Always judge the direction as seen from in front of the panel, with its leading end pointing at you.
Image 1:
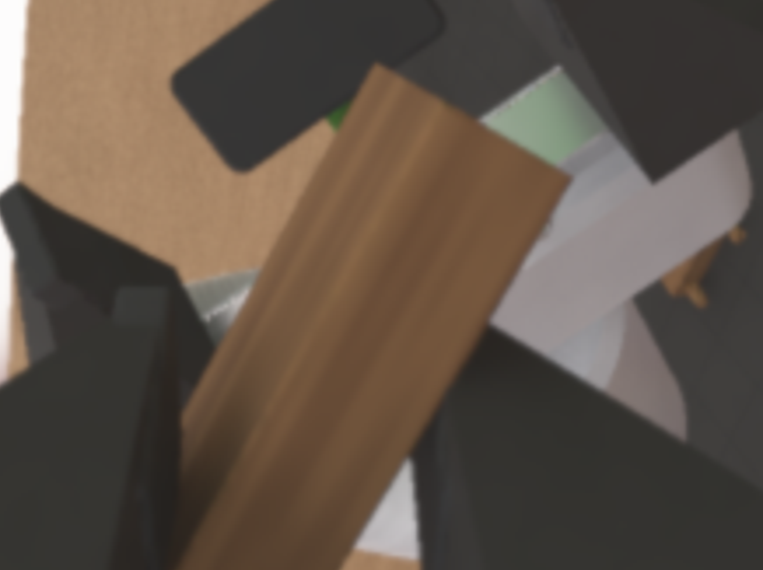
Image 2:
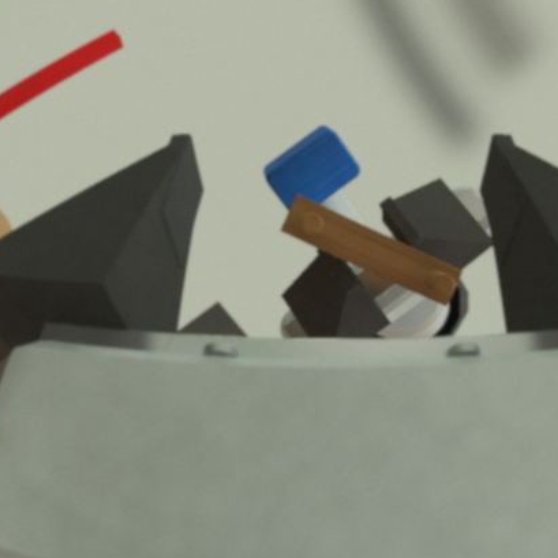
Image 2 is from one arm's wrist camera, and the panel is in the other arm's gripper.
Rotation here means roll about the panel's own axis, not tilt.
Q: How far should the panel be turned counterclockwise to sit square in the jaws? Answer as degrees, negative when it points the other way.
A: -29
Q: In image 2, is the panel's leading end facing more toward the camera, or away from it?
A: Toward
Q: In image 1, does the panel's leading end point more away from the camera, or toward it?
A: Away
